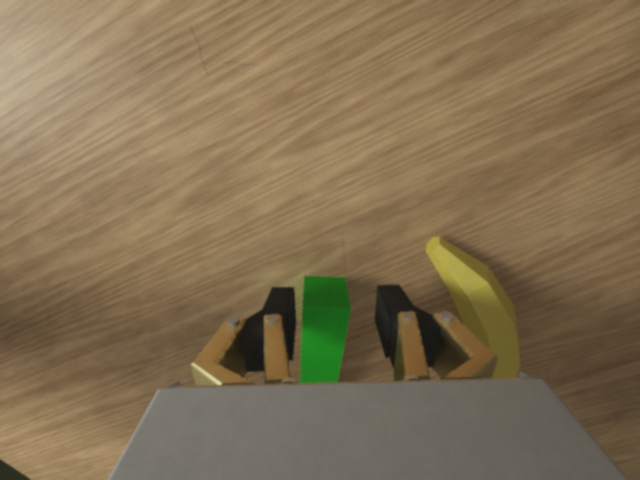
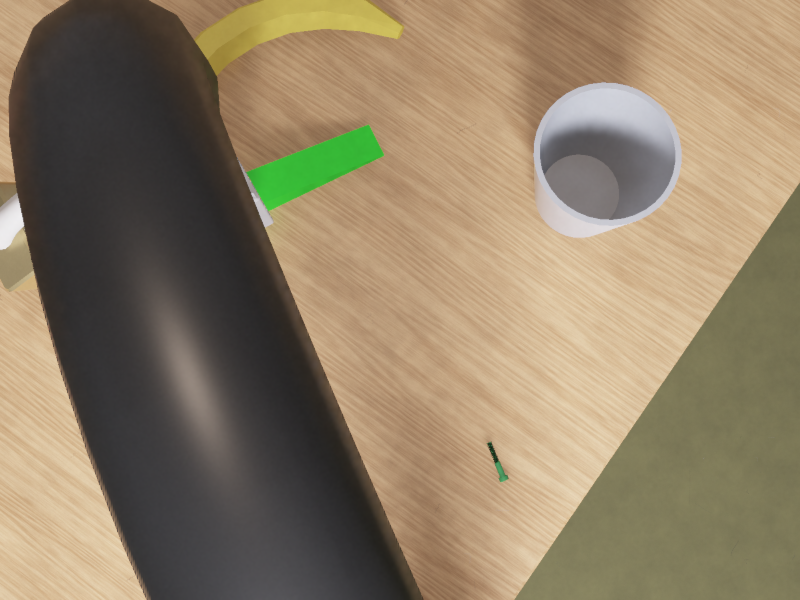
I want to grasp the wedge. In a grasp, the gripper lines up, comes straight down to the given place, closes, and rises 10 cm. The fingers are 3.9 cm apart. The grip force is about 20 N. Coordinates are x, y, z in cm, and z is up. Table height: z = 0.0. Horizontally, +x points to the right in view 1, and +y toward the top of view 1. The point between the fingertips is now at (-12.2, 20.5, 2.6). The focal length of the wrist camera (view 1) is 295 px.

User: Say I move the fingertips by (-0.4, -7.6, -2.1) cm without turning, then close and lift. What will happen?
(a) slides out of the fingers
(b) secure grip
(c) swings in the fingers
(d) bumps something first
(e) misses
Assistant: b

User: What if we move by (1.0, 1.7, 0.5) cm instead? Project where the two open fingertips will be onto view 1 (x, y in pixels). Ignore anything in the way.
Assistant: (316, 280) and (403, 278)
